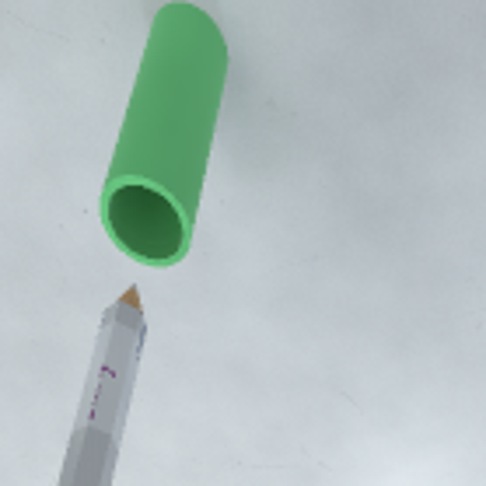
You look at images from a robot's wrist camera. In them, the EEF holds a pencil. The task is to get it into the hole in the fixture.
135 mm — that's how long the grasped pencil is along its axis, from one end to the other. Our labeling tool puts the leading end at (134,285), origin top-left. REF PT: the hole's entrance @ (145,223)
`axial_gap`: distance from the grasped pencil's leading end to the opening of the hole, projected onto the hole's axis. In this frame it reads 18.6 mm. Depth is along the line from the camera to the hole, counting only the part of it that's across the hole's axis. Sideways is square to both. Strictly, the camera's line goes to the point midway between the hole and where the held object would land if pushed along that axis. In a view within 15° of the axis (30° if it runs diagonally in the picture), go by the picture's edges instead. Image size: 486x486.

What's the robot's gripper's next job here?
It's lined up and straight, so guide it straight in.
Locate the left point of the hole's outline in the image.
(108,203)
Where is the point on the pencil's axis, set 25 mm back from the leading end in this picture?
(113,371)
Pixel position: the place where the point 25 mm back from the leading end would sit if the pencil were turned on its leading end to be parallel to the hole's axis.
(113,371)
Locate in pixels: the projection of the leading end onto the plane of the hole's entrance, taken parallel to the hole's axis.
(148,229)
